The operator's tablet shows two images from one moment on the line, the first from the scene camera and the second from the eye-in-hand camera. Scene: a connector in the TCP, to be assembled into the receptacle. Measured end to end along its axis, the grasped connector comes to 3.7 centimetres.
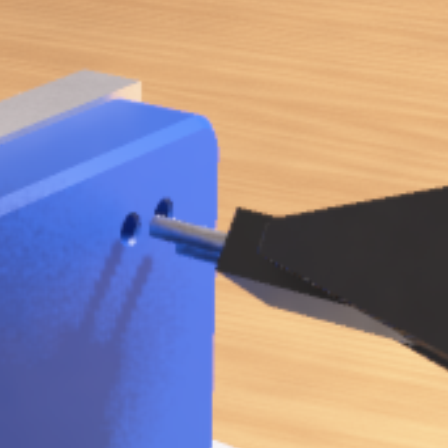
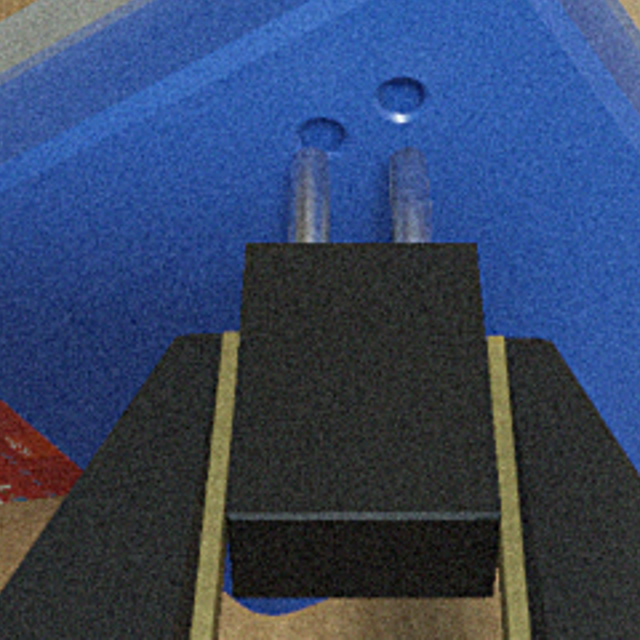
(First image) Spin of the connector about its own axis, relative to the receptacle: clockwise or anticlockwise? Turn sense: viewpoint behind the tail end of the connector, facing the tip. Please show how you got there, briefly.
Across its tip, its midline runs from x=164, y=245 to x=172, y=224
Matched to the receptacle, that would run from x=167, y=245 to x=168, y=224
So it's rolled about 33° clockwise
Answer: clockwise

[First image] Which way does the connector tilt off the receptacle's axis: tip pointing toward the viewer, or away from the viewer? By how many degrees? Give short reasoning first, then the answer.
If it were straight, the connector would be seen about 59° from end-on
It's seen about 59° from end-on
Its tail end leans 59 - 59 = 0°
Answer: 0 degrees
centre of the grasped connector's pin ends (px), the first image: x=168, y=234
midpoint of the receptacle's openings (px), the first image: x=147, y=221
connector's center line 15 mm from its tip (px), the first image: x=261, y=259
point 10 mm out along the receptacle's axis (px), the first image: x=208, y=236
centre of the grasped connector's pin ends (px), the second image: x=359, y=161
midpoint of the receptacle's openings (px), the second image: x=361, y=119
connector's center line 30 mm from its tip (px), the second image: x=362, y=465
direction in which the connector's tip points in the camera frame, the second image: [-0.01, -0.60, 0.80]
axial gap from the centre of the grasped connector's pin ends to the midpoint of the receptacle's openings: 4.0 mm
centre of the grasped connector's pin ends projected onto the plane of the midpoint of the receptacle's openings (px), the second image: x=359, y=130
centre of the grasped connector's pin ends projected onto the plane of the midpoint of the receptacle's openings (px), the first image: x=144, y=229

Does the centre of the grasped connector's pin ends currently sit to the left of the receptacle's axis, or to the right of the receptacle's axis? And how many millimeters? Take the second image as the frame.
left, 0.1 mm
